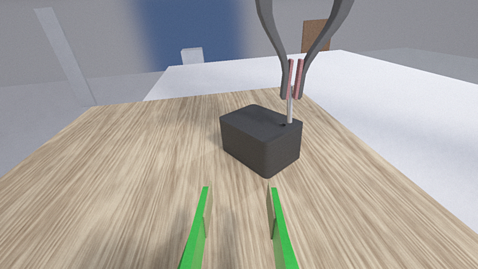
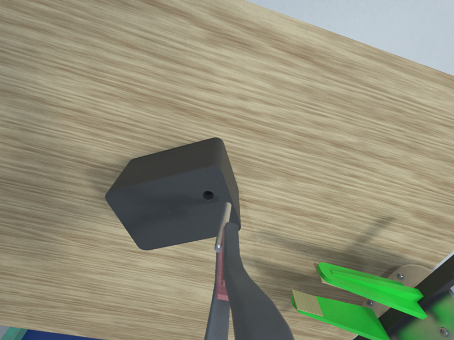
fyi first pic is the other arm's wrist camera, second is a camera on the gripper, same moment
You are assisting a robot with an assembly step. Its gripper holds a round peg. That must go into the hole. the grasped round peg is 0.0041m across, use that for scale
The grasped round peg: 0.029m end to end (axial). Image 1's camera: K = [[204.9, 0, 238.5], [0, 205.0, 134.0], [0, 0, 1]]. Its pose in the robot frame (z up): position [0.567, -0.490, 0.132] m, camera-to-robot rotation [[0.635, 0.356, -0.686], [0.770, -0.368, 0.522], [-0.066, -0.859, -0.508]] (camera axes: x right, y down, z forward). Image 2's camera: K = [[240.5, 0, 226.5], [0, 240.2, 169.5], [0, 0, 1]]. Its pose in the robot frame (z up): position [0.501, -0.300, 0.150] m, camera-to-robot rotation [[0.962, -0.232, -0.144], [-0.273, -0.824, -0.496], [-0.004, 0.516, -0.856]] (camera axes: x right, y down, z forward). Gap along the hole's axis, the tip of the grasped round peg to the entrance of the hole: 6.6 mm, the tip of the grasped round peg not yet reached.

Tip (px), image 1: (289, 122)
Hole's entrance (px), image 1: (282, 124)
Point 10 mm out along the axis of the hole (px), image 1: (282, 113)
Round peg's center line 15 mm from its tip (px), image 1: (289, 104)
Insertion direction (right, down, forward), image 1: [0.07, 0.86, 0.51]
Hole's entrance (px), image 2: (207, 195)
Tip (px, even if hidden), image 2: (227, 204)
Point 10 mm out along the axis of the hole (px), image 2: (206, 208)
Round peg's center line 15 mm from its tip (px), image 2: (223, 225)
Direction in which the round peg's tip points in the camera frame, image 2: [0.12, -0.49, 0.86]
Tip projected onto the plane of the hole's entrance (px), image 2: (227, 196)
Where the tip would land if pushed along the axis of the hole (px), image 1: (288, 130)

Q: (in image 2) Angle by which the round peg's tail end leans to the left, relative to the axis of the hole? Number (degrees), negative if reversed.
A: 7

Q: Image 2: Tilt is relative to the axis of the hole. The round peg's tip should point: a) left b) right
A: a
